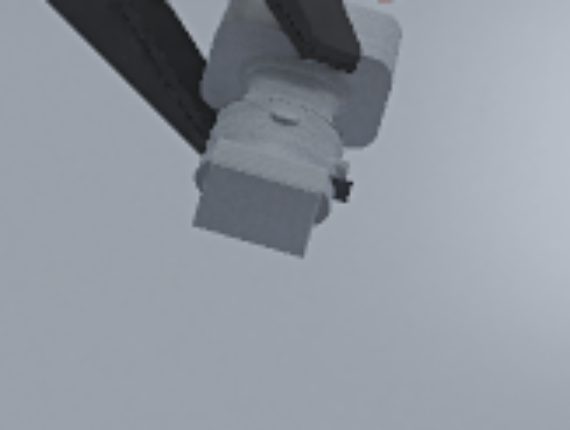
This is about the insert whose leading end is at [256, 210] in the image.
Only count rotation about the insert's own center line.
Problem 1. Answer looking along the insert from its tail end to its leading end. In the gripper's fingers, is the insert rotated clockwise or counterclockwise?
Clockwise

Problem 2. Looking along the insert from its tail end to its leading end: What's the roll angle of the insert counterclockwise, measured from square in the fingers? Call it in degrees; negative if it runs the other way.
-26

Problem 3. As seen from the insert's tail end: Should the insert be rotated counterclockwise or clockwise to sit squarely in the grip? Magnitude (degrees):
Counterclockwise, 26°

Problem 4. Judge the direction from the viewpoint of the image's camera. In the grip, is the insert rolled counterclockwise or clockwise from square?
Counterclockwise
